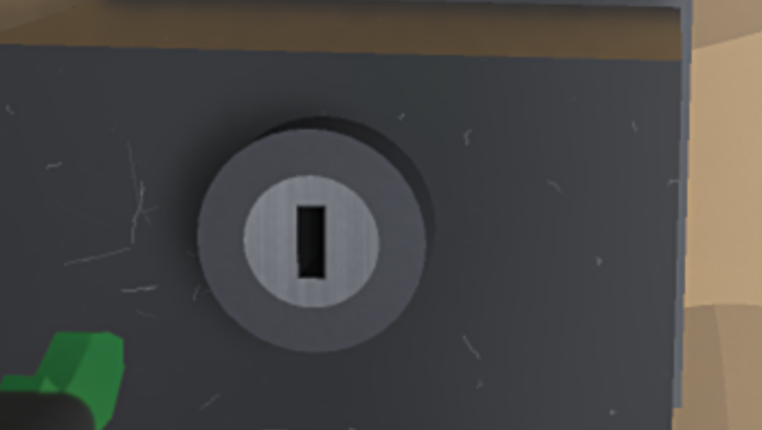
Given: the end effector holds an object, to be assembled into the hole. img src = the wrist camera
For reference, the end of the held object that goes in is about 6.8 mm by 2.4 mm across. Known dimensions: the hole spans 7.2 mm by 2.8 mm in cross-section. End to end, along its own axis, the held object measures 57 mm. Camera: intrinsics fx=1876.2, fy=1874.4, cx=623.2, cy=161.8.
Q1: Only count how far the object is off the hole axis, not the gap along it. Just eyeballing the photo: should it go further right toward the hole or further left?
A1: It should go further right.
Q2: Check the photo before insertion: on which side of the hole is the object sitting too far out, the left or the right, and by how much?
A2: The left, 4 mm
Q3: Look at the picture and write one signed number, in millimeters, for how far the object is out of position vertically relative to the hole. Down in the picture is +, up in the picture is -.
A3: -5 mm
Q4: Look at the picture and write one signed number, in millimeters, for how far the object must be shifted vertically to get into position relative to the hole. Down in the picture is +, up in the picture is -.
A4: +5 mm
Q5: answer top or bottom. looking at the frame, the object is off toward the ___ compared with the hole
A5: top
